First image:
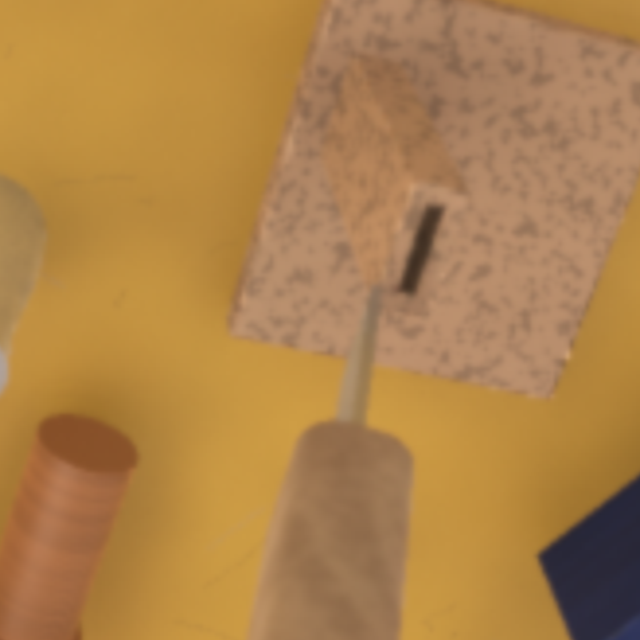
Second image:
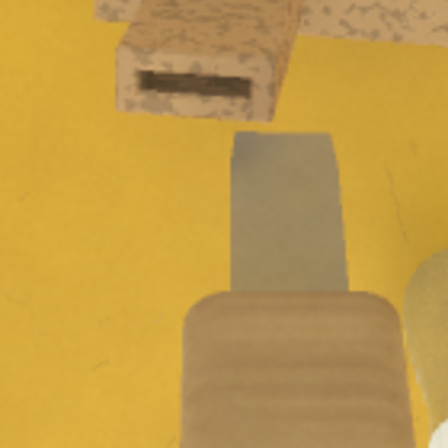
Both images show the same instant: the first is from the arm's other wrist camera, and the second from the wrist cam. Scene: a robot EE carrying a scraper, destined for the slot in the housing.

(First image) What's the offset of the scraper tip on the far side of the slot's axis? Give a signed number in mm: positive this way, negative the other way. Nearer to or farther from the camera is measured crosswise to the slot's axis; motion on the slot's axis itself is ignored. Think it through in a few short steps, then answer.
The first image: tip at x=364, y=318, slot at x=421, y=251
The second image: tip at x=282, y=135, slot at x=194, y=85
Let g be the gap along the axis, d the offset away from the first image's camera, and s the offset to the right in the first image
s ≈ -10.5 mm
In the first image it looks 5.4 mm out along the axis: 0.46 g + 0.89 d + 0.04 s = 5.4
In the second image it looks 1.3 mm out along the axis: 0.34 g - 0.78 d - 0.52 s = 1.3
Solving: g = 1.3 mm, d = 5.9 mm
Answer: +5.9
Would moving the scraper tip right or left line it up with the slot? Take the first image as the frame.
Right
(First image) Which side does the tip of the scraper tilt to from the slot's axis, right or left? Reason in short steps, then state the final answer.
Tip at x=364, y=318
50 mm back along its center line: x=333, y=544
If it were straight, that would be at x=432, y=522
The difference has a component of 100.8 px left
At about 8.85 px/mm, that's 100.8 / 8.85 = 11.4 mm
Its rear end leans asin(11.4 / 50) = 13° that way, so its tip points right
Answer: Right
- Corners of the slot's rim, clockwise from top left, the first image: x=428, y=205, x=446, y=209, x=415, y=297, x=397, y=293
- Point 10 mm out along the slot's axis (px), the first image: x=435, y=284
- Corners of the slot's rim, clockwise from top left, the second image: x=138, y=71, x=250, y=79, x=249, y=100, x=138, y=92
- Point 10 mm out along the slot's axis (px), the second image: x=183, y=112
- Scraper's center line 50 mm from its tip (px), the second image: x=294, y=391
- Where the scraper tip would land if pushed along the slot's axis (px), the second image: x=283, y=131
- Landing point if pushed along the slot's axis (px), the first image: x=362, y=314
